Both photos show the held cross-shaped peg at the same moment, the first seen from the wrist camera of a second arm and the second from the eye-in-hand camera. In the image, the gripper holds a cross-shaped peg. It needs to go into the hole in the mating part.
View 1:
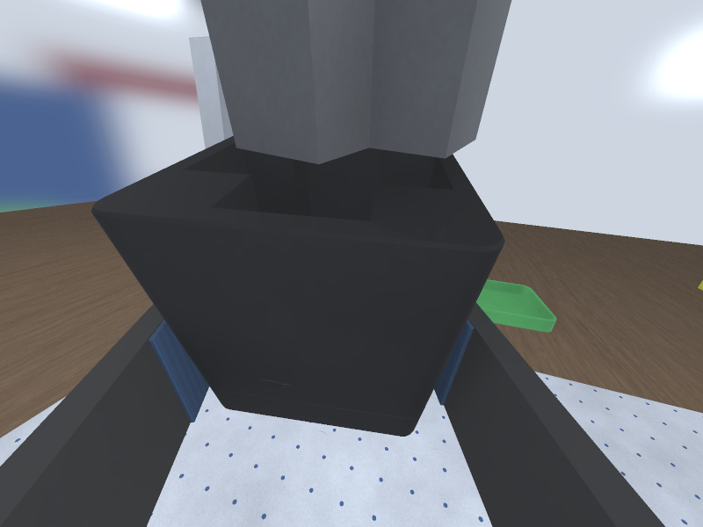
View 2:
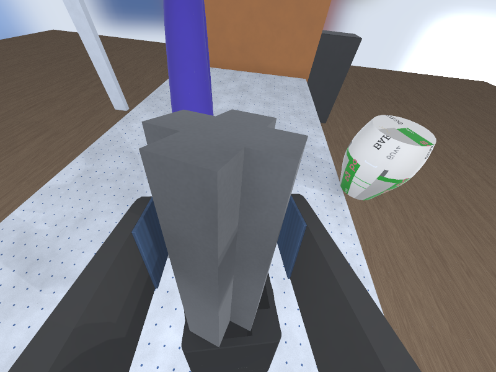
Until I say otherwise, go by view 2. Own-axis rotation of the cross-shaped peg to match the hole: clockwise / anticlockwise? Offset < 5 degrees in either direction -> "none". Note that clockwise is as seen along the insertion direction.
Anticlockwise
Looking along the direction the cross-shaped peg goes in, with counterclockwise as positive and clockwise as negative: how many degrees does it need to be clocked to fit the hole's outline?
27°
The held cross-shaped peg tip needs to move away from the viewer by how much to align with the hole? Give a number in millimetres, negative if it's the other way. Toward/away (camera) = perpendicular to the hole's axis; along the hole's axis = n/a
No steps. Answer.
3.7
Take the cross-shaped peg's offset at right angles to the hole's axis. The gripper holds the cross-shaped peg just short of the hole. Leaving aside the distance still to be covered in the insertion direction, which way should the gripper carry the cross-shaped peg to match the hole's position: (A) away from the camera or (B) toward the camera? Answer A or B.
A
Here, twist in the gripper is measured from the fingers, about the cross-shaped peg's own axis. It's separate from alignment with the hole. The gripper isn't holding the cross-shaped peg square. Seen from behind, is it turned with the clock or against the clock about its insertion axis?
It's turned with the clock.
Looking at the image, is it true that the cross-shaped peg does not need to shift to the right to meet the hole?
No
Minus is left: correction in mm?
4.6 mm
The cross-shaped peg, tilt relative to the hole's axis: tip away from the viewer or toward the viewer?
Away
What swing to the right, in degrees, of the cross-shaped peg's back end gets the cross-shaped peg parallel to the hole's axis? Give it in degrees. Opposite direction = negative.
-2
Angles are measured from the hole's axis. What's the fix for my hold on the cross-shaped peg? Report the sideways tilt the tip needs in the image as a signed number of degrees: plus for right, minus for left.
2°
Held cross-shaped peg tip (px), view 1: [354, 135]
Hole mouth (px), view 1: [325, 159]
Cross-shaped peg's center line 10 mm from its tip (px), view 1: [355, 61]
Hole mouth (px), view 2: [231, 293]
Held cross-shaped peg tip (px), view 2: [223, 298]
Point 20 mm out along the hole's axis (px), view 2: [231, 272]
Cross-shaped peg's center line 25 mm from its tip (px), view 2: [223, 273]
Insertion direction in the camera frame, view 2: [-0.05, 0.84, 0.54]
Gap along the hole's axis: 3.4 mm
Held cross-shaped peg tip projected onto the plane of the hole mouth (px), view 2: [223, 301]
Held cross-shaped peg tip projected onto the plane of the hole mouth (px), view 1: [354, 155]
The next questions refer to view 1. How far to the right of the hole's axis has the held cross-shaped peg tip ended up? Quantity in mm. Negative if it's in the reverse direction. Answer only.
5.1
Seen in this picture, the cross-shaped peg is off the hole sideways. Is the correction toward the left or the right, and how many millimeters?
Toward the left, 5.1 mm
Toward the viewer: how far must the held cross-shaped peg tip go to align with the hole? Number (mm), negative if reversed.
3.0
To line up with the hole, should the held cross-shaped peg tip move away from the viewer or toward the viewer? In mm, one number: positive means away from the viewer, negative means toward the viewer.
-3.0
